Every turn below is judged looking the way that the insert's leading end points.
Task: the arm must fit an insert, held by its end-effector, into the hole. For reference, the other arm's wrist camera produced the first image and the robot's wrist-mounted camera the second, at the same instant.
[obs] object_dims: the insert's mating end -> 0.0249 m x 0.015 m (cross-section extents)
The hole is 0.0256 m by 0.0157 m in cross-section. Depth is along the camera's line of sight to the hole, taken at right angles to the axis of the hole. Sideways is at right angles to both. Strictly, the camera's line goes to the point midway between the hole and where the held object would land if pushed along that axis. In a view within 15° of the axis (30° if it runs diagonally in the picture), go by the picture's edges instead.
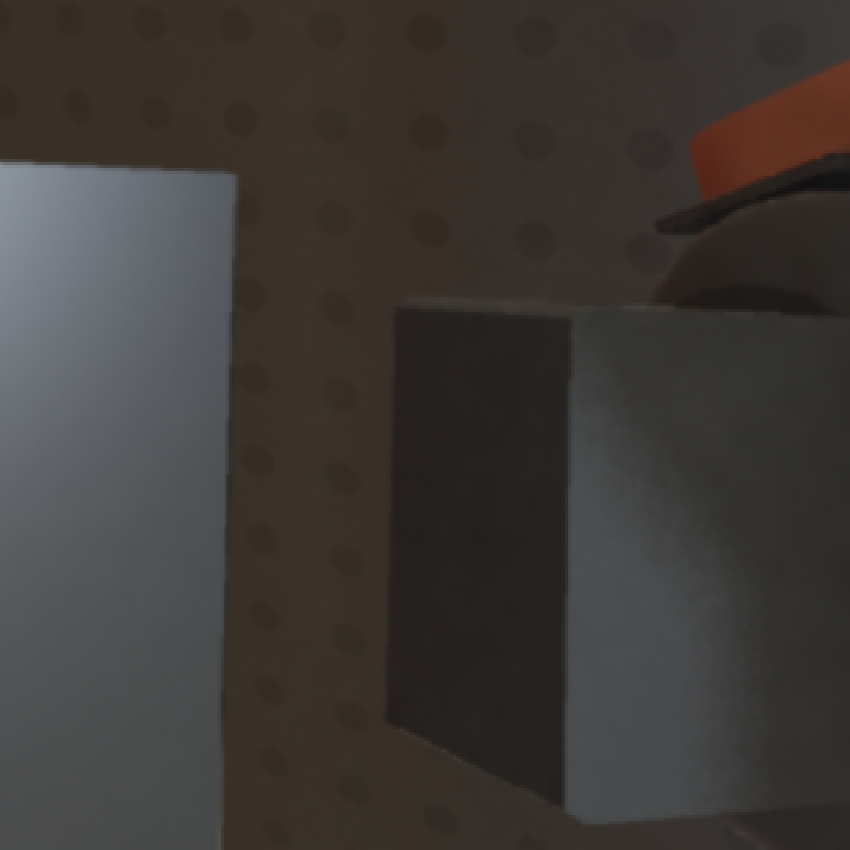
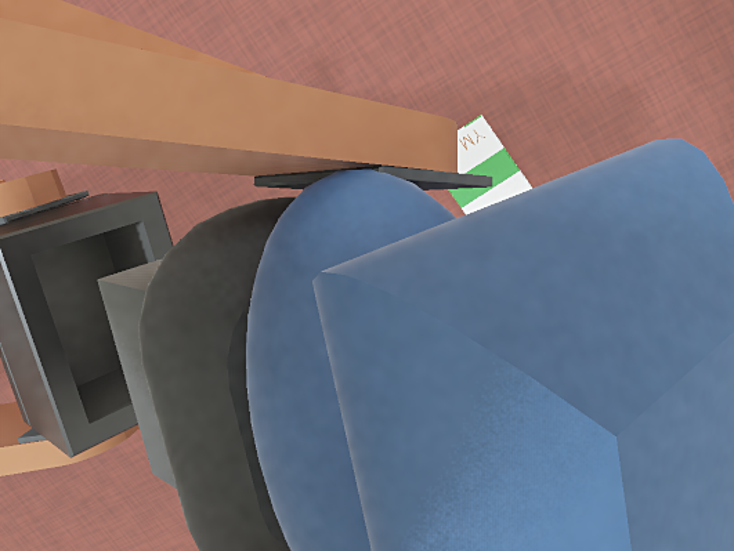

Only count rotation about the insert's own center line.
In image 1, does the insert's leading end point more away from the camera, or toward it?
Toward

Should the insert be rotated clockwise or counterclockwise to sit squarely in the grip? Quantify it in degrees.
Clockwise, 16°
